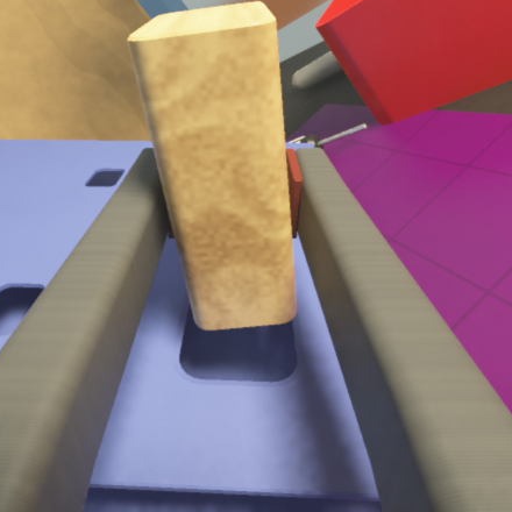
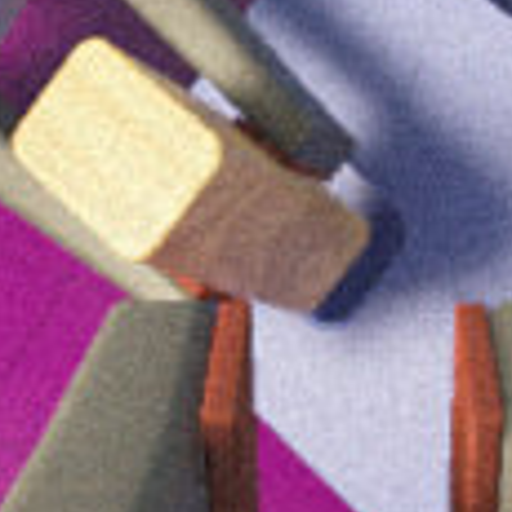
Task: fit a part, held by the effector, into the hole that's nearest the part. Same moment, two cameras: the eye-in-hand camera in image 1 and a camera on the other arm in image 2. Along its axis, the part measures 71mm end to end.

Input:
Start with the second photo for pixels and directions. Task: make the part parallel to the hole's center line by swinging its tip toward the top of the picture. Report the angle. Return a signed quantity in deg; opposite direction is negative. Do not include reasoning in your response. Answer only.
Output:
7
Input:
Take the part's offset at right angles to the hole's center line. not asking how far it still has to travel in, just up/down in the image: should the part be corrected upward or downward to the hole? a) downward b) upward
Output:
b
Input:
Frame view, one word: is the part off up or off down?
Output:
down
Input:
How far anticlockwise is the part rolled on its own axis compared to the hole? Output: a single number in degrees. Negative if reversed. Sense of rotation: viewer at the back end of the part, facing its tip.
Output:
2
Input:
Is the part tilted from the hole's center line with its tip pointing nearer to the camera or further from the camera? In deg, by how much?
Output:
Further, 1°
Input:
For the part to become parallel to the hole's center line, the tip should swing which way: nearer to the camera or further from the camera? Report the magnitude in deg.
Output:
Nearer, 1°
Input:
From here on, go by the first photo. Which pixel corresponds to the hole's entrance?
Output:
(239, 314)
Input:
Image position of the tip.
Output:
(244, 275)
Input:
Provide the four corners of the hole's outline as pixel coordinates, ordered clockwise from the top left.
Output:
(195, 266), (286, 269), (300, 380), (174, 376)
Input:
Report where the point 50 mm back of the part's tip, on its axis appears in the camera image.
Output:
(219, 111)
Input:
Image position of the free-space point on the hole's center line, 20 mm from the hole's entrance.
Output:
(239, 260)
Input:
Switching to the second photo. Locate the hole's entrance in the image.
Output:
(309, 223)
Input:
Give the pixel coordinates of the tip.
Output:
(281, 226)
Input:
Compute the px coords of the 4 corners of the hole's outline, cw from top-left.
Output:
(287, 112), (417, 228), (332, 336), (208, 219)
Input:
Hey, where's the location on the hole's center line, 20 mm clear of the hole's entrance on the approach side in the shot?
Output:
(268, 216)
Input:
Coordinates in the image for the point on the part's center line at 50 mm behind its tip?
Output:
(171, 174)
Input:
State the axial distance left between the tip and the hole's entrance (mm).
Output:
14.0 mm
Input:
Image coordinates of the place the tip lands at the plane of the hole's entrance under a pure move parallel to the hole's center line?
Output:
(309, 231)
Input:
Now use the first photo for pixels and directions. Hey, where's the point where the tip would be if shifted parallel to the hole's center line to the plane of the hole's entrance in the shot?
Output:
(243, 311)
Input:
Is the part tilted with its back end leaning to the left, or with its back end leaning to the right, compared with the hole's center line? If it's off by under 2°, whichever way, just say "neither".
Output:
Left
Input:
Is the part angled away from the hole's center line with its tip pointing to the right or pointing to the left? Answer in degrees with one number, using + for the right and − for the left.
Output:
7
